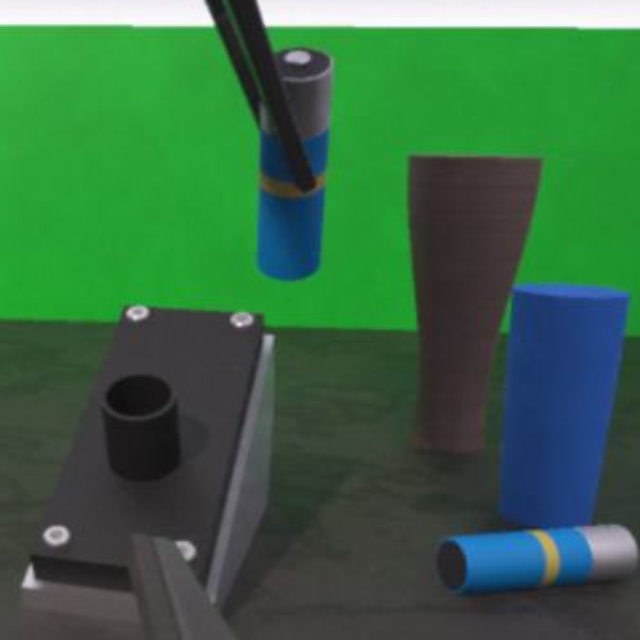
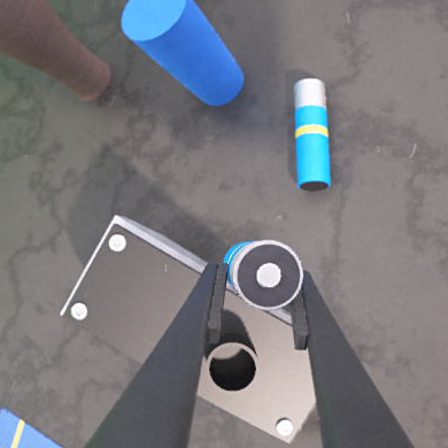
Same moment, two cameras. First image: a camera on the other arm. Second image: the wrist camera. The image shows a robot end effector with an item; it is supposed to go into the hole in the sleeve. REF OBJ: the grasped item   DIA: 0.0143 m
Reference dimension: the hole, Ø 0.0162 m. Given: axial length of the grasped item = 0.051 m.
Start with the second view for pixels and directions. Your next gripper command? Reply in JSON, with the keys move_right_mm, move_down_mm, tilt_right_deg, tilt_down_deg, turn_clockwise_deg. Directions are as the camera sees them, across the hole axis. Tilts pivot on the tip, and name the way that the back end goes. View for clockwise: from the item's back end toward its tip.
{"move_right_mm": -4.0, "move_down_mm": 37.2, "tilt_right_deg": -3, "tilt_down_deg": 1, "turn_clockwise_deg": 0}

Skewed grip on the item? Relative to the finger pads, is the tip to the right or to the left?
left

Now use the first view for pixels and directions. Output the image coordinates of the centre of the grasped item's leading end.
[288, 263]

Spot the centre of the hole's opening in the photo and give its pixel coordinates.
[138, 395]

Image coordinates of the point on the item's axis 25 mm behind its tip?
[292, 169]

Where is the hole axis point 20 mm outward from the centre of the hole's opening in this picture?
[132, 330]

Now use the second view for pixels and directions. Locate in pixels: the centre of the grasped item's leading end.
[247, 266]

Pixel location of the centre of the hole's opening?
[232, 369]

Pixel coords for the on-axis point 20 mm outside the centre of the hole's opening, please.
[233, 383]

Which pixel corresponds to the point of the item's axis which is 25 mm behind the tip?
[256, 270]

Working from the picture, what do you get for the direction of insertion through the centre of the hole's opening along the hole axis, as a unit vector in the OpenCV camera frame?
[-0.05, 0.05, 1.00]

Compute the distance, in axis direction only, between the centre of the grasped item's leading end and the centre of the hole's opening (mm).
30.5

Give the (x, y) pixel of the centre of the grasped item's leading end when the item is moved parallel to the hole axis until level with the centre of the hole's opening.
[243, 262]

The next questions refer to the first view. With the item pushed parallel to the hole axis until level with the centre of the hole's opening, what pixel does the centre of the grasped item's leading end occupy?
[287, 367]

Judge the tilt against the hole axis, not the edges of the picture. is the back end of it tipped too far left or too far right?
right
